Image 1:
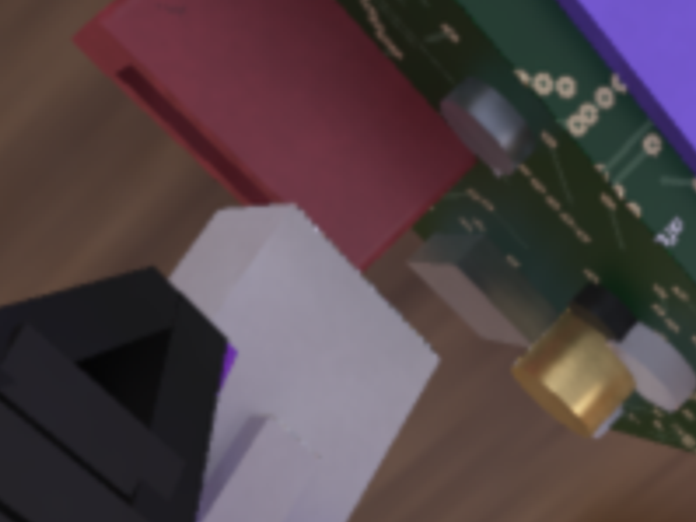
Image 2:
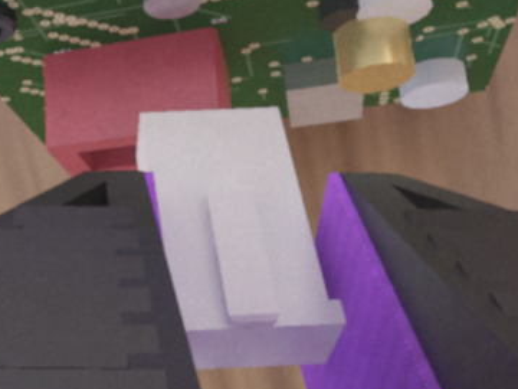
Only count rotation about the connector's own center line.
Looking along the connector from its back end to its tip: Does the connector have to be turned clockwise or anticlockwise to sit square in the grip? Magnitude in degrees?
clockwise, 1 degree
